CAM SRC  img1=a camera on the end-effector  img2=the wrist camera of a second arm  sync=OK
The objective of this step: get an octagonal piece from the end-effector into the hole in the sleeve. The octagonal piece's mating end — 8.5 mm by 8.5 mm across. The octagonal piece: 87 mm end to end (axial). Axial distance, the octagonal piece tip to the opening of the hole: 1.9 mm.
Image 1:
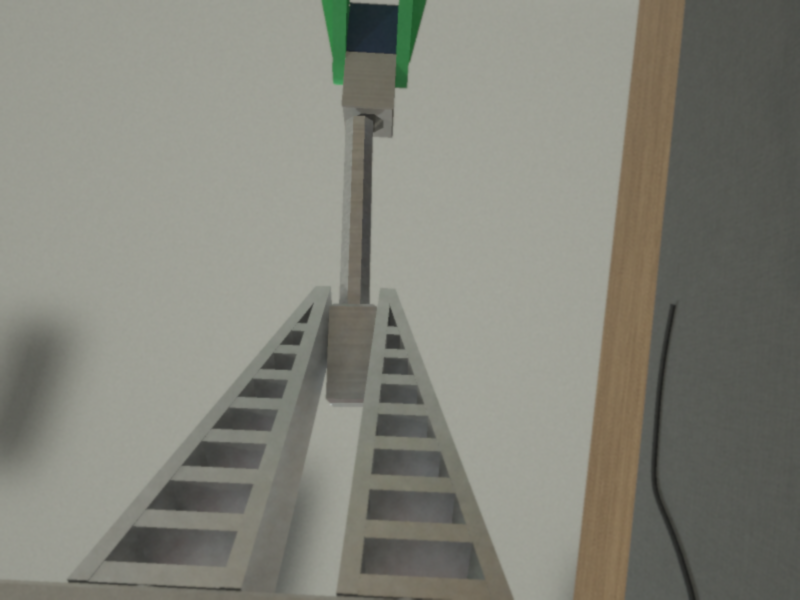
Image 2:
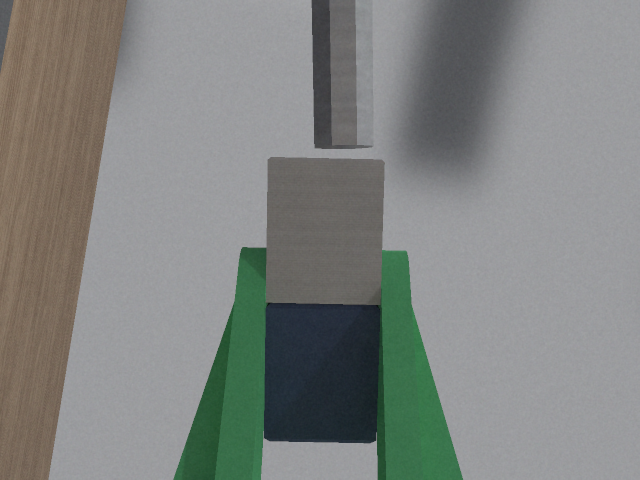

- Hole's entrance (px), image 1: (368, 123)
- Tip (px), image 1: (359, 124)
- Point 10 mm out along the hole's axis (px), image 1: (366, 150)
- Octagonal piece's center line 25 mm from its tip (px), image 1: (357, 195)
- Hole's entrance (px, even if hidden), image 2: (326, 160)
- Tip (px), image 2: (343, 147)
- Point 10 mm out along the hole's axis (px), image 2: (327, 92)
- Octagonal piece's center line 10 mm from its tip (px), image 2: (342, 77)
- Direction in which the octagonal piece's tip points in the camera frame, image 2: [0.02, 1.00, 0.08]
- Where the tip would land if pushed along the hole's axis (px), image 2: (343, 160)
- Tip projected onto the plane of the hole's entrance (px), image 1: (360, 118)
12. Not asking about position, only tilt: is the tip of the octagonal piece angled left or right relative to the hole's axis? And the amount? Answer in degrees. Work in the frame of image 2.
2° right
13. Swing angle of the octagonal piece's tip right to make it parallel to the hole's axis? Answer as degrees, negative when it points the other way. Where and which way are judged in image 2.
-2
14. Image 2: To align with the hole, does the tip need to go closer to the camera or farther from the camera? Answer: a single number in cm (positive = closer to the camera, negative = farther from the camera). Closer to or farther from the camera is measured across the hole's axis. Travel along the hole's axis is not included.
-0.20
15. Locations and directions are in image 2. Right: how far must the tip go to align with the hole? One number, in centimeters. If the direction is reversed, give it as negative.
-0.25
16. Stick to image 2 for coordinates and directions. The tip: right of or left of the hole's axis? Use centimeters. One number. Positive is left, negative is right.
-0.25
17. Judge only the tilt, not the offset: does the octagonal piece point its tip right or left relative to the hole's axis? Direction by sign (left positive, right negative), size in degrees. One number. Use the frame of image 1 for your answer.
2
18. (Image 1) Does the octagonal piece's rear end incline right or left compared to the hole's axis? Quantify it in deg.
2° right
